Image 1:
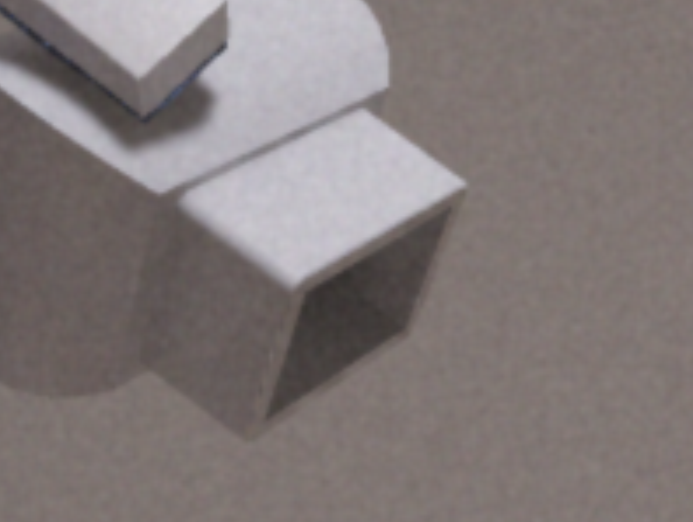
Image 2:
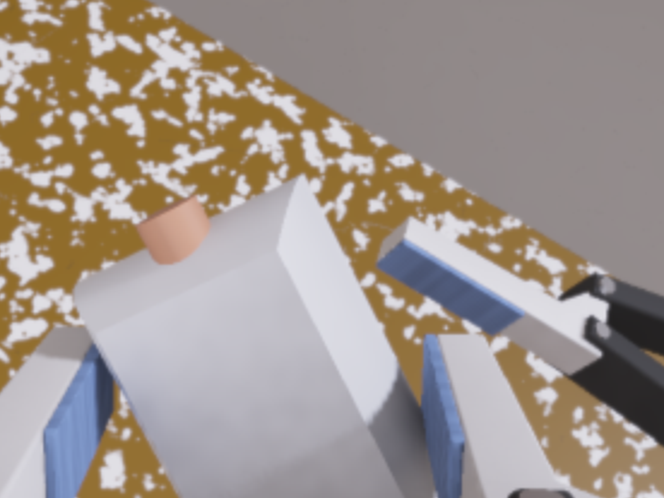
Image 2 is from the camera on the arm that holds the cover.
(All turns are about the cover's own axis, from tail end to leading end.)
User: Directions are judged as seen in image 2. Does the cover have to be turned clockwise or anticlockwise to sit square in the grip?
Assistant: clockwise
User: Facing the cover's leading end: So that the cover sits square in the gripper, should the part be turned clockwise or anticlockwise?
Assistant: anticlockwise
